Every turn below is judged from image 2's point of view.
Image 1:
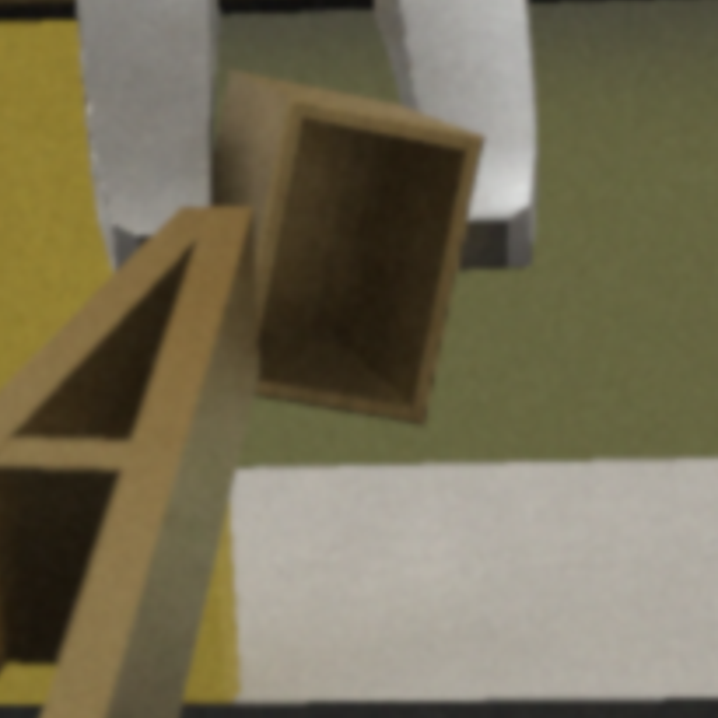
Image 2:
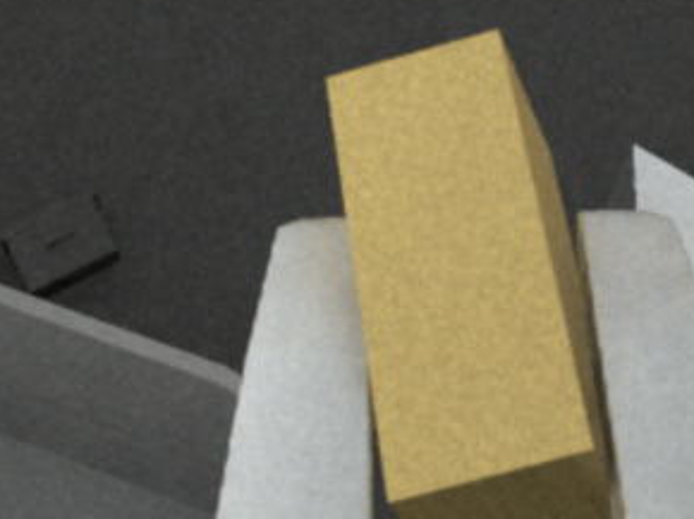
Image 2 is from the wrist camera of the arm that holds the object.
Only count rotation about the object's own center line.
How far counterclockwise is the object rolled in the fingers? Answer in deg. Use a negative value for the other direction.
+14
